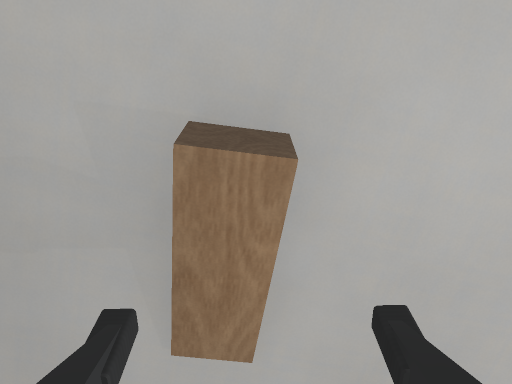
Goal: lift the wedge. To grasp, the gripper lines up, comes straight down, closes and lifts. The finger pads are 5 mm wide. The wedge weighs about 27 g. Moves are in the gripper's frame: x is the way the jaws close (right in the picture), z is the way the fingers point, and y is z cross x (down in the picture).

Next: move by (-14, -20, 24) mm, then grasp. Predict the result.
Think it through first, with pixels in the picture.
Open fingertips: (106, 219) and (314, 217)
Their height above the table: 9 mm
Way in: clear.
The fingers overlap it by 13 mm from their tips.
Width at the pads: 32 mm
Once gripped, the pads press on it about 5° from head-on.
Weight: about 27 g
Center of mass: (226, 235), 6 mm horizontally from the middle of where it's gripped
The pads can hold that.
Answer: It's held firmly, and lifts cleanly.

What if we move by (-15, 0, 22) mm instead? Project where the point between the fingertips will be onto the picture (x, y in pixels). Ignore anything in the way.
(209, 275)

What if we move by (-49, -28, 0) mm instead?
(66, 234)
